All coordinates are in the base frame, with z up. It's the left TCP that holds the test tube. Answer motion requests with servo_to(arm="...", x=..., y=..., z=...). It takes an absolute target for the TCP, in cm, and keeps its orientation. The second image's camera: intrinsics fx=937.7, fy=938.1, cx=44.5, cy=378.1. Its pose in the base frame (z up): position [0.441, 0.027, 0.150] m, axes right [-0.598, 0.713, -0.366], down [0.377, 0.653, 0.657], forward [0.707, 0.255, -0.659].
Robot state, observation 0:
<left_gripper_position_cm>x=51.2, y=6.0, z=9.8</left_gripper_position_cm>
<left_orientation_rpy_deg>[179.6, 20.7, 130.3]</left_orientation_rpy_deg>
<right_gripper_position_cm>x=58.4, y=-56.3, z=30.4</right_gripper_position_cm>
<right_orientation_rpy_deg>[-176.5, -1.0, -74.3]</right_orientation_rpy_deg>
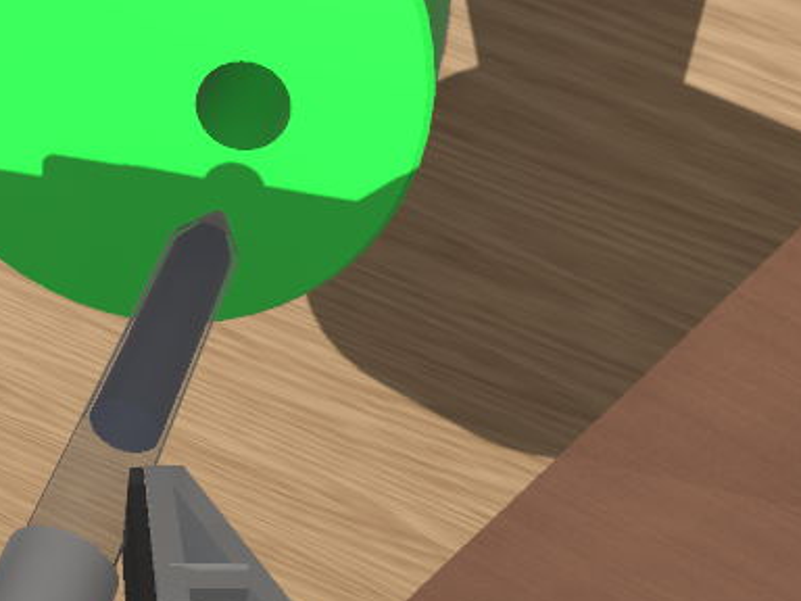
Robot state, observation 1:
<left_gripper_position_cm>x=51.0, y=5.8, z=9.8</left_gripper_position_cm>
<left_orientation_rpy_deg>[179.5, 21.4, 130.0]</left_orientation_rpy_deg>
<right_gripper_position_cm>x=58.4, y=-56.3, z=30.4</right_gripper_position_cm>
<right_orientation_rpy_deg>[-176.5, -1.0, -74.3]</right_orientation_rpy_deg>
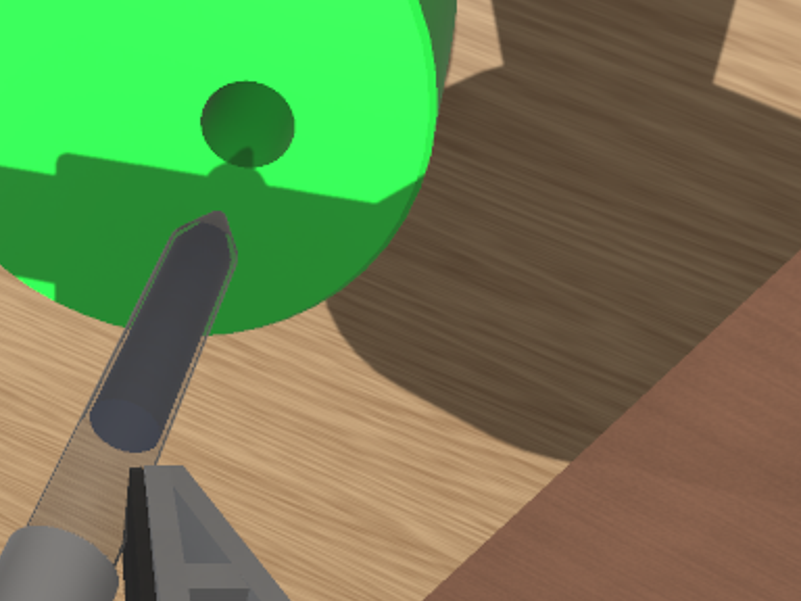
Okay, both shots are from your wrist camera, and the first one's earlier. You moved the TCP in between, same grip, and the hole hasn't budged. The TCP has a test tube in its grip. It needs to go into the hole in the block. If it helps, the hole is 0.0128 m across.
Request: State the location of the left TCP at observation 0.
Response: x=51.2, y=6.0, z=9.8

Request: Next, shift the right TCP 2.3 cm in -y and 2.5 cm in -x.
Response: servo_to(arm="right", x=55.9, y=-58.6, z=30.4)

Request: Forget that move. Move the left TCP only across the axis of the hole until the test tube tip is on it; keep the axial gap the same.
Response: servo_to(arm="left", x=50.4, y=5.3, z=9.8)
